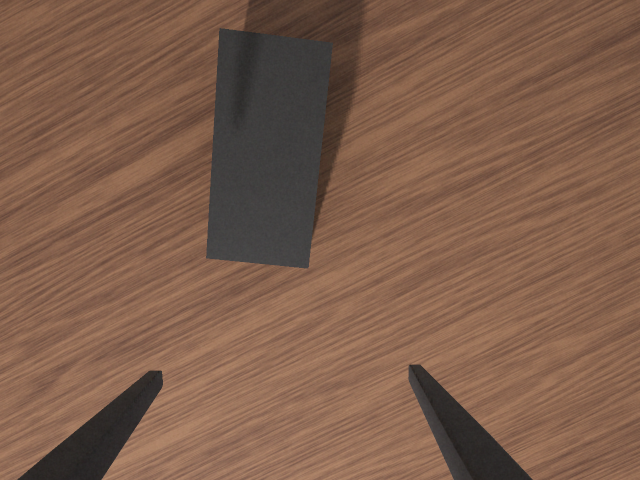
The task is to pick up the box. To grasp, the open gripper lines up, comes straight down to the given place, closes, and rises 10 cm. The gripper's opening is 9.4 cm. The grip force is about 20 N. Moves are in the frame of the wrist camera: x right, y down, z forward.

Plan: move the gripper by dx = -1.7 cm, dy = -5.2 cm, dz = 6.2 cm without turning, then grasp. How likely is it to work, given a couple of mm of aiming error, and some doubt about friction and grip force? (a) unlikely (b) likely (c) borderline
b

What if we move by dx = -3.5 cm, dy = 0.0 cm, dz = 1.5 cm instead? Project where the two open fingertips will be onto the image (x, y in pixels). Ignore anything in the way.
(95, 364) and (318, 359)

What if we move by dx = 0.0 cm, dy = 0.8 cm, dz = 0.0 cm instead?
(162, 399) and (408, 393)

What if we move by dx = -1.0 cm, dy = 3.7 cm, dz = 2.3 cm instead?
(163, 440) and (374, 434)

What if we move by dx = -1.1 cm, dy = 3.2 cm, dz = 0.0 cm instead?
(132, 461) and (379, 454)
